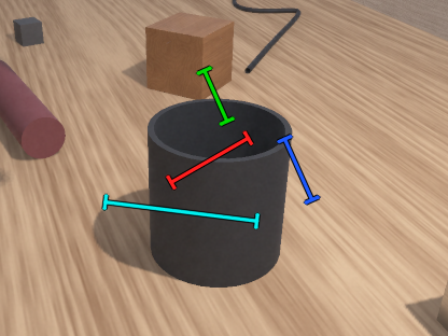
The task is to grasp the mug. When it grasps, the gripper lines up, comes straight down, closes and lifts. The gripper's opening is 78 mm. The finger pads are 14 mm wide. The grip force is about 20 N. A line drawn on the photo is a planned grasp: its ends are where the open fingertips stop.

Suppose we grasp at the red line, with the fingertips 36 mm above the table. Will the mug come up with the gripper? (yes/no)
no
